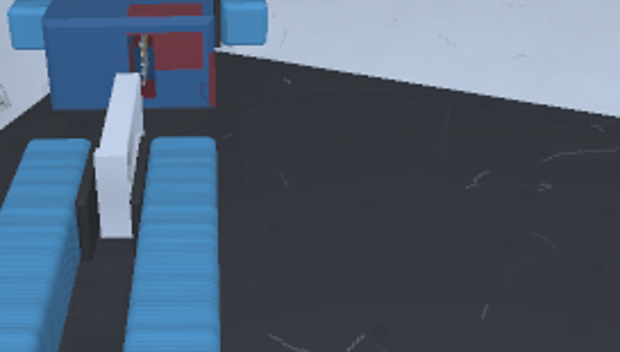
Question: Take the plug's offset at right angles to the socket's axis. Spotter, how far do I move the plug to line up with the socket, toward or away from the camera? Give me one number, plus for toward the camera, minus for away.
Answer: +1.5 mm

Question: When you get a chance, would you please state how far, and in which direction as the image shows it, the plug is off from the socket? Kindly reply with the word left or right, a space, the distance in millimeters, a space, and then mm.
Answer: left 1.1 mm
